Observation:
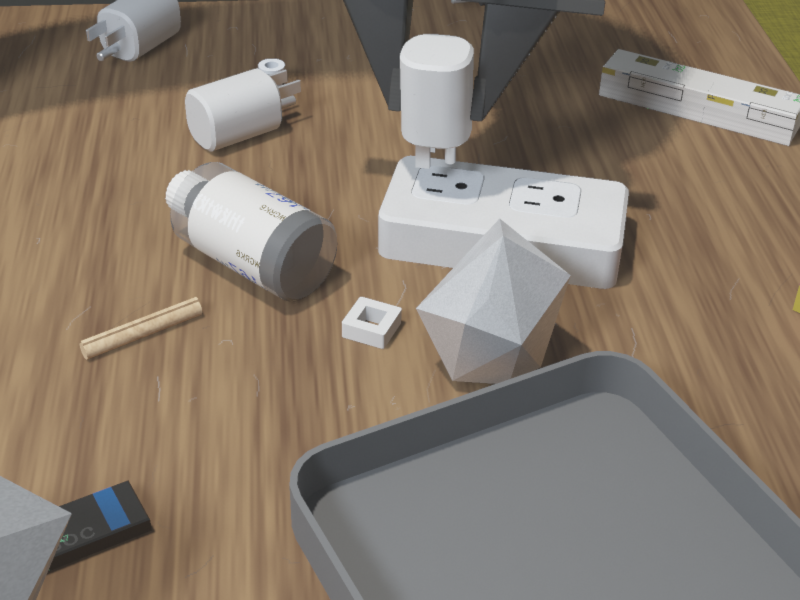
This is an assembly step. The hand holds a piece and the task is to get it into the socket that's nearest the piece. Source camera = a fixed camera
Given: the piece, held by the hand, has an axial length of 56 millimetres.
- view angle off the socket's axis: 57 degrees
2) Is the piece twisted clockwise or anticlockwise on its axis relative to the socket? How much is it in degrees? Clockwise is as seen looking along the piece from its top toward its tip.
0 degrees
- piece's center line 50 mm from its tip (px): (436, 61)
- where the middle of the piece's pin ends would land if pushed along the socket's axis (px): (436, 183)
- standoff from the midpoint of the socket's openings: 12 mm
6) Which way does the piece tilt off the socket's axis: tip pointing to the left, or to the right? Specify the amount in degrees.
right, 2 degrees
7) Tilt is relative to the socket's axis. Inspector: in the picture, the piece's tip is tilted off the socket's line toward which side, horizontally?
Right
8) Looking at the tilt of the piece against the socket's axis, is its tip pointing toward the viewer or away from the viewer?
away
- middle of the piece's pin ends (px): (437, 160)
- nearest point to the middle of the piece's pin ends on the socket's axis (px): (449, 161)
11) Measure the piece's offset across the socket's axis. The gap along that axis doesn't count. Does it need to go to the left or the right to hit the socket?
right
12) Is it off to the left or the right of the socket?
left
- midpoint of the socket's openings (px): (448, 184)
